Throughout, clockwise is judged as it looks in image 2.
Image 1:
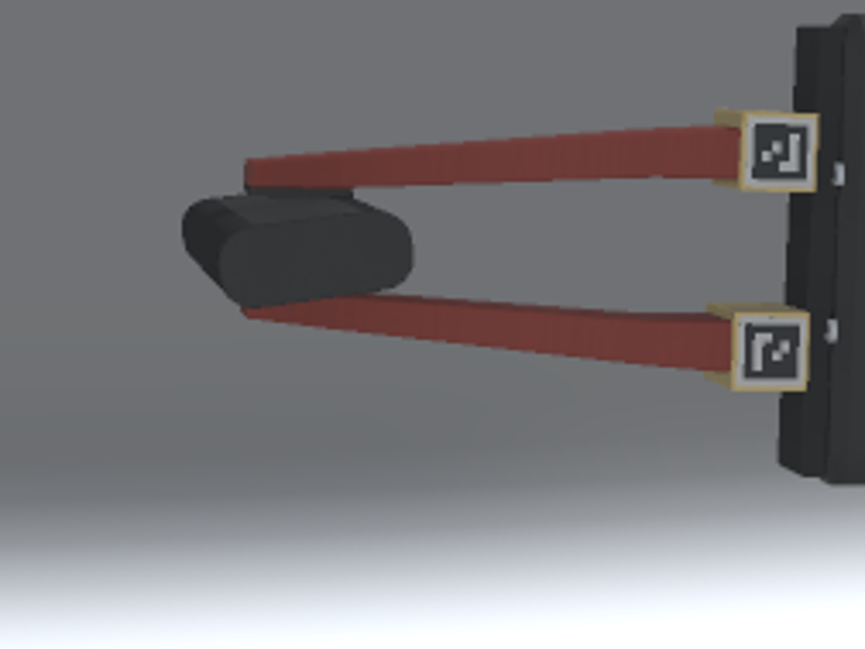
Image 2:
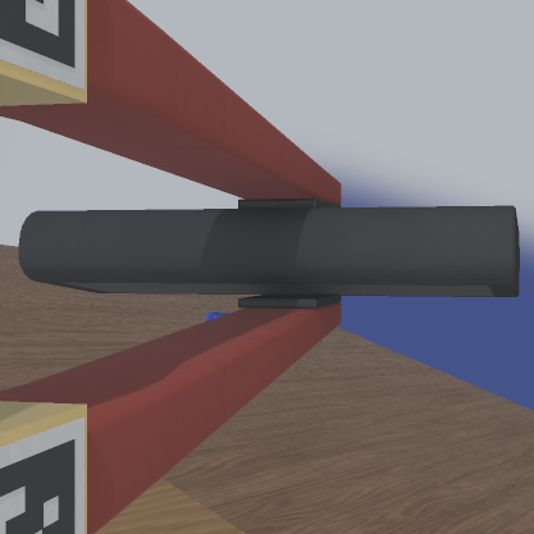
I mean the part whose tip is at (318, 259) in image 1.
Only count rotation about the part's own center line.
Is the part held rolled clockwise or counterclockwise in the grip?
Clockwise
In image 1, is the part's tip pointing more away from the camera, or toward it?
Toward
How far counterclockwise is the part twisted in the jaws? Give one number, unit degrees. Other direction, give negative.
-9
